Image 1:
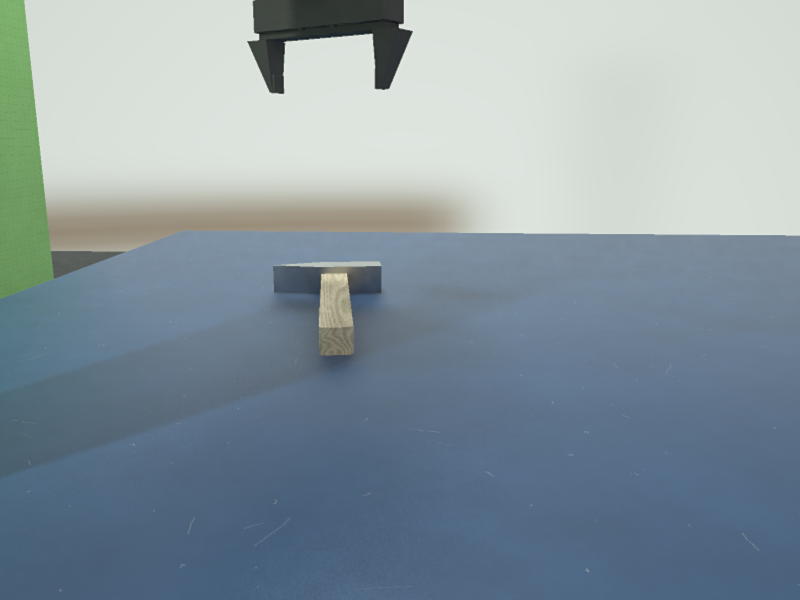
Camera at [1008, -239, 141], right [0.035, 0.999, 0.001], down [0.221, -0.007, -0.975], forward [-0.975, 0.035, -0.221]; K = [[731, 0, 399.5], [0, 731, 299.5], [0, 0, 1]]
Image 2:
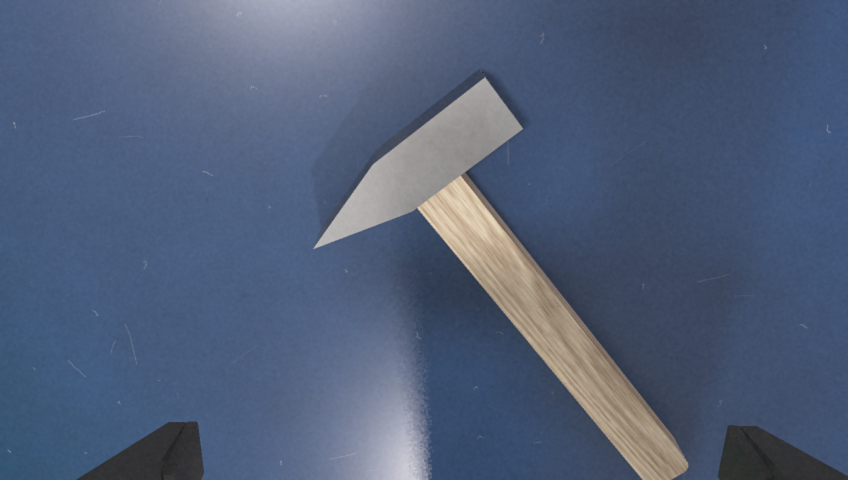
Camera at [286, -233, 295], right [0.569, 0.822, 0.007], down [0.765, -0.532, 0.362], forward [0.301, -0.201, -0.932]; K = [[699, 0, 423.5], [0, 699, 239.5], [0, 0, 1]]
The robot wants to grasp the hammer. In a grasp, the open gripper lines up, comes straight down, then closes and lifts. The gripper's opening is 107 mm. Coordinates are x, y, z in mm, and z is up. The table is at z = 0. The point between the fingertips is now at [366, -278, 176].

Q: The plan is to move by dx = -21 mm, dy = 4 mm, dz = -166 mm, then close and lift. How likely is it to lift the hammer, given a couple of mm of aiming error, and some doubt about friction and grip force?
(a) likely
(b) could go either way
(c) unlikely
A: a
